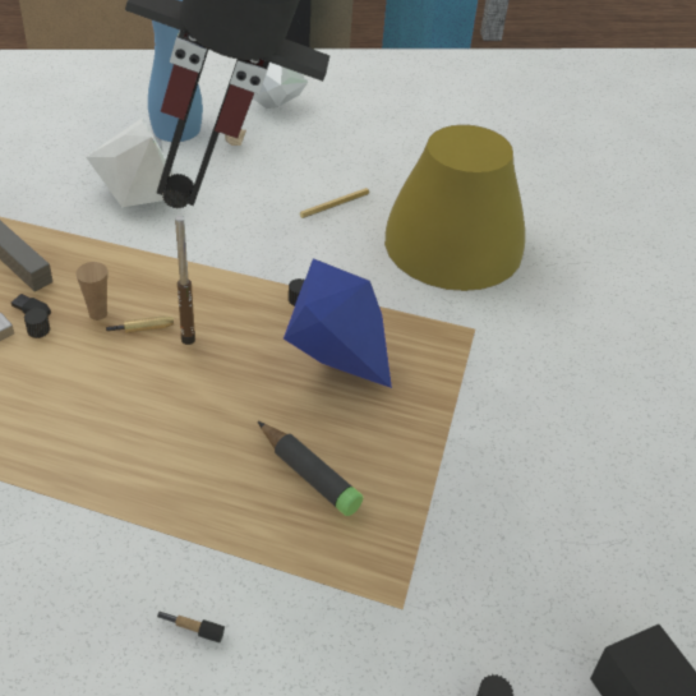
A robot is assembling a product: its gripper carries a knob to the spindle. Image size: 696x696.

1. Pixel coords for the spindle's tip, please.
(179, 217)

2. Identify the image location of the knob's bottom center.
(175, 199)

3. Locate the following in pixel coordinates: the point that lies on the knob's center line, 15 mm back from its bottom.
(180, 183)

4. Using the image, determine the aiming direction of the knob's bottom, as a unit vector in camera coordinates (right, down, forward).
[-0.28, 0.62, 0.73]

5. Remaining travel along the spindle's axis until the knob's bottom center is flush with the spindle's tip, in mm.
18.8 mm

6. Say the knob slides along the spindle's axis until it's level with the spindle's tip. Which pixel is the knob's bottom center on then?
(177, 221)

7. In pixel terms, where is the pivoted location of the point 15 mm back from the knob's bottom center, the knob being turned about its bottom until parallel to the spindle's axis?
(174, 180)

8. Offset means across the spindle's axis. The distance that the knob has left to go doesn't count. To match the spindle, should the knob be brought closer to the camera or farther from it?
Farther

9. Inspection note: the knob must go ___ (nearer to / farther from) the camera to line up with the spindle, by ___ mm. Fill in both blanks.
Farther from, 4.2 mm

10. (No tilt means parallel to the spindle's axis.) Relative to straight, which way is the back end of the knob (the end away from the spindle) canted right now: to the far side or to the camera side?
Camera side

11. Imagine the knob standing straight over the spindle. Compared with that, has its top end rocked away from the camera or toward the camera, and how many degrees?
Toward the camera, 10 degrees.

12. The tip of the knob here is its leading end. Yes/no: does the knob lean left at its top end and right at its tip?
no

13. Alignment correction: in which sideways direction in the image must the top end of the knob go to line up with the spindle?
Left
